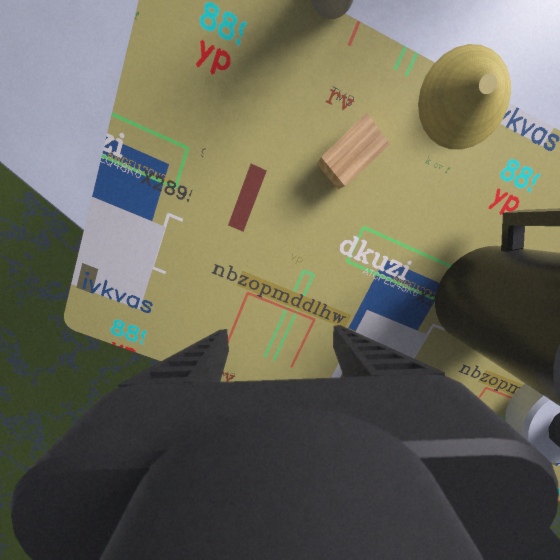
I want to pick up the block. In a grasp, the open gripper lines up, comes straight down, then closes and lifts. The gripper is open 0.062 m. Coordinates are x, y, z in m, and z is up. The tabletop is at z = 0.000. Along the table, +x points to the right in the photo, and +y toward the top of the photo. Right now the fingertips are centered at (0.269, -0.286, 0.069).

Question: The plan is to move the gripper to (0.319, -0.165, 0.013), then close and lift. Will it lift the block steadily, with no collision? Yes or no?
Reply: Yes
